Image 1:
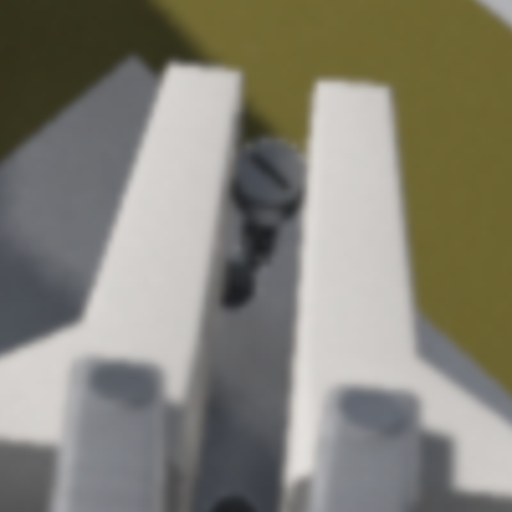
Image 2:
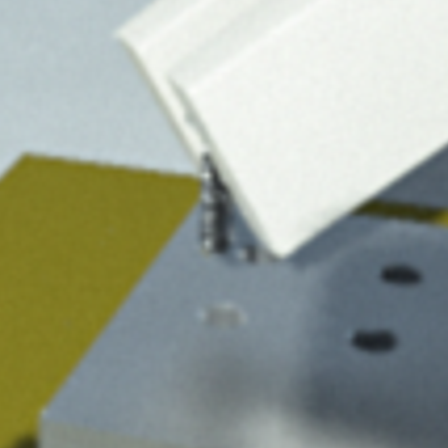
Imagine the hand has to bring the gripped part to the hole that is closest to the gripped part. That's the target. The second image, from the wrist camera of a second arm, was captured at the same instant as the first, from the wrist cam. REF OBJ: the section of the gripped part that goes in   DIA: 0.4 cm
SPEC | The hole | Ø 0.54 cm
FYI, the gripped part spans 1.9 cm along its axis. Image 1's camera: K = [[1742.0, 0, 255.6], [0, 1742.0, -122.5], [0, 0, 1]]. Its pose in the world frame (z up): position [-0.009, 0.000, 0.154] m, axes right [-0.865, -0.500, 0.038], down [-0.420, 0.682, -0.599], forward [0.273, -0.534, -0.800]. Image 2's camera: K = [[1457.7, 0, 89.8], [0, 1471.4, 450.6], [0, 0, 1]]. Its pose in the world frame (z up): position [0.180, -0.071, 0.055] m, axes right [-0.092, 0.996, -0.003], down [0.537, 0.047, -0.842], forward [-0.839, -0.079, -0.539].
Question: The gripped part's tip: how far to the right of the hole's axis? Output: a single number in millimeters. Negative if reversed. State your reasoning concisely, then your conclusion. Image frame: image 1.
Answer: Lower end at (254, 254), hole at (232, 284)
Gap along the axis ≈ 7.4 mm
Pushed straight in, it lands at (252, 283)
Its miss has a component of 19.3 px to the right
Scale that way ≈ 9.21 px/mm
Offset = 19.3 / 9.21 = 2.1 mm
Final answer: 2.1

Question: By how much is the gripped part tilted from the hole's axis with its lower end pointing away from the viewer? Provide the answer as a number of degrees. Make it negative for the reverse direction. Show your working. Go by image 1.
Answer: Lower end at (254, 254)
10 mm back along its center line: (263, 212)
If it were straight, that would be at (258, 212)
The difference has a component of 0.0 px away from the viewer
At about 9.09 px/mm, that's 0.0 / 9.09 = 0.0 mm
Its top leans asin(0.0 / 10) = 0° that way
Final answer: 0

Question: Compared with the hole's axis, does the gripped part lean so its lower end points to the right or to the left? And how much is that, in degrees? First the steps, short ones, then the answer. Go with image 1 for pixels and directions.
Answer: Lower end at (254, 254)
10 mm back along its center line: (263, 212)
If it were straight, that would be at (258, 212)
The difference has a component of 4.4 px to the right
At about 9.93 px/mm, that's 4.4 / 9.93 = 0.4 mm
Its top leans asin(0.4 / 10) = 2° that way, so its lower end points to the left
Final answer: Left, 2 degrees

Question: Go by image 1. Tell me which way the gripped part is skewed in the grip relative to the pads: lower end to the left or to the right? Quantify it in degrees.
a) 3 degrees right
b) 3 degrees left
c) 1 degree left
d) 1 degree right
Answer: b
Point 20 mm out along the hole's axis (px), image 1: (238, 201)
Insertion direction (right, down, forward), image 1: [-0.04, 0.60, 0.80]
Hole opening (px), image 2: (223, 315)
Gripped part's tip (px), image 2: (216, 250)
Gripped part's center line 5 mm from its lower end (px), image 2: (217, 209)
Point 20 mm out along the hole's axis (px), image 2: (231, 151)
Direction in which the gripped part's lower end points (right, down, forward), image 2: [0.02, 0.86, 0.50]
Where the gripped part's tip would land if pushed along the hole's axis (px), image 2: (213, 308)
